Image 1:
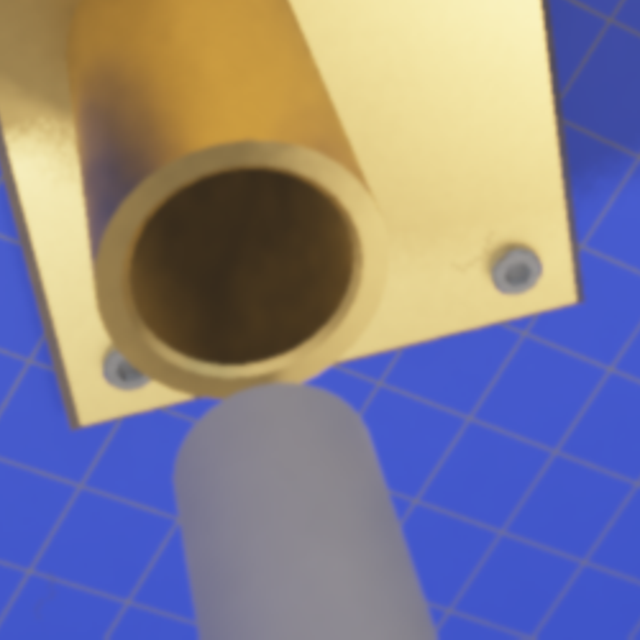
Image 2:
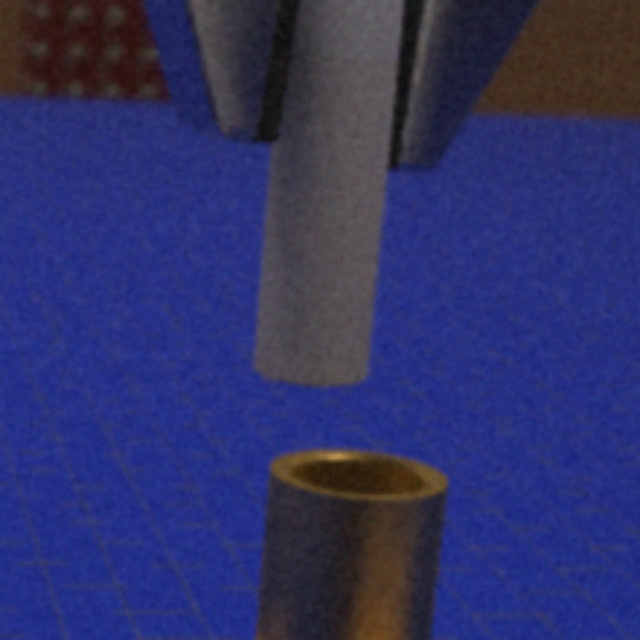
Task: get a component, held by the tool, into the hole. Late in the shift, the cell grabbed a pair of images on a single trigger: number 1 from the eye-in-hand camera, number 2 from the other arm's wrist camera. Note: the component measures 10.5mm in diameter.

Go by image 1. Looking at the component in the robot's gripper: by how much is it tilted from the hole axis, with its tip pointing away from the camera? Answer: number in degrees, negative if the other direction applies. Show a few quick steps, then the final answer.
If it were straight, the component would be seen about 37° from end-on
It's seen about 37° from end-on
Its back end leans 37 - 37 = 0°
=> 0
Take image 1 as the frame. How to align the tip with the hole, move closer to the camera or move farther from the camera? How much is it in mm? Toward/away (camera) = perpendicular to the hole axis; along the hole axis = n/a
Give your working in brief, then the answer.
Image 1: tip at (273, 464), hole at (244, 273)
Image 2: tip at (309, 375), hole at (358, 473)
Let g be the gap along the axis, d the offset away from image 1's camera, and s the offset to the right in image 1
s ≈ -1.1 mm
In image 1 it looks 9.9 mm out along the axis: 0.52 g + 0.86 d + 0.01 s = 9.9
In image 2 it looks 8.7 mm out along the axis: 0.96 g + 0.15 d - 0.23 s = 8.7
Solving: g = 7.7 mm, d = 6.9 mm
=> 6.9 mm closer
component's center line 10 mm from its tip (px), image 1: (304, 589)
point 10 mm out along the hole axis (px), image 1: (271, 374)
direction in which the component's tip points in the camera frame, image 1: [-0.23, -0.38, 0.89]
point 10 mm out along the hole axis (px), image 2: (369, 367)
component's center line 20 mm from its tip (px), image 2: (329, 158)
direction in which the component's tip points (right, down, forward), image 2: [-0.05, 0.96, 0.29]
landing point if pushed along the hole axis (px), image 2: (302, 454)
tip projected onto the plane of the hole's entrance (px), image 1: (252, 382)
